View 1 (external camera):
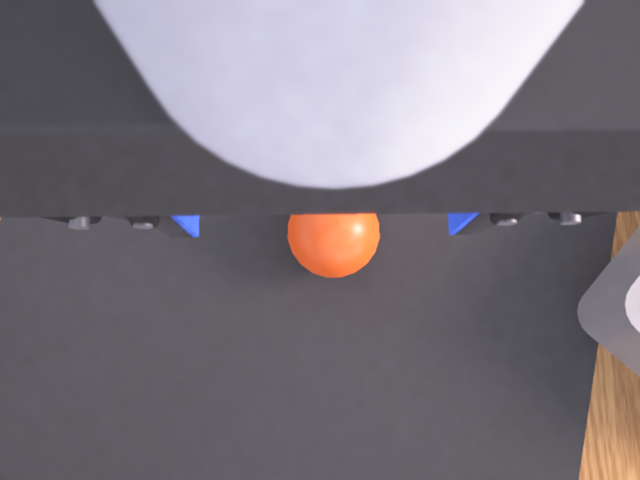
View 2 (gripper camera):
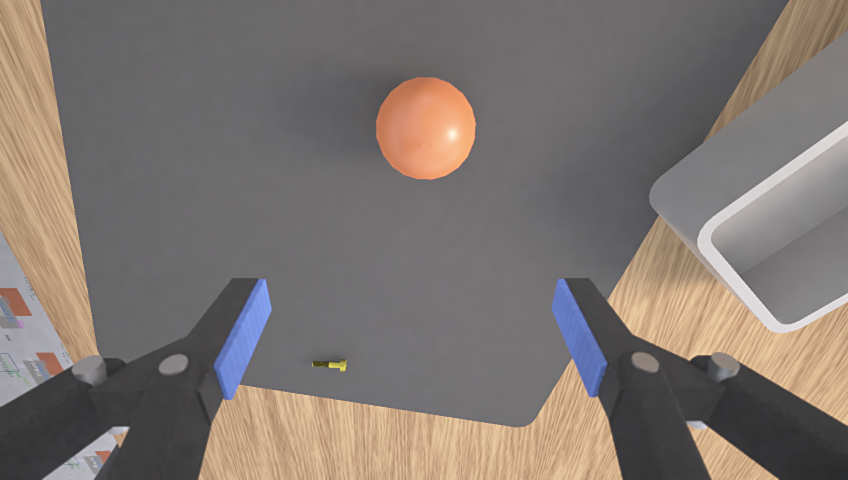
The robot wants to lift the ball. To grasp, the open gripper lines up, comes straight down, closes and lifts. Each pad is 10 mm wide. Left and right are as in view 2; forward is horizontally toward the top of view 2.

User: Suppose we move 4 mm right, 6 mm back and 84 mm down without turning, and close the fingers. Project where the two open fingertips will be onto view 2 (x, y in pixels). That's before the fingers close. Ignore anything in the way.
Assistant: (338, 182) and (507, 183)

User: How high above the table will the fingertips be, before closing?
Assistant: 29 mm

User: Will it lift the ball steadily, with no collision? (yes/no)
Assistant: no

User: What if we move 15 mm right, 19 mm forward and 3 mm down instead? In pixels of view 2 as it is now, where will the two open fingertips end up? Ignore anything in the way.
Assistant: (321, 222) and (625, 223)

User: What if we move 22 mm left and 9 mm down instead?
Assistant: (196, 275) and (465, 274)

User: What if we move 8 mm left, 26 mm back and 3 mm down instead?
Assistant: (260, 359) and (509, 357)

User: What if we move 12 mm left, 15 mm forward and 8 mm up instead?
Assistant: (191, 263) and (521, 263)
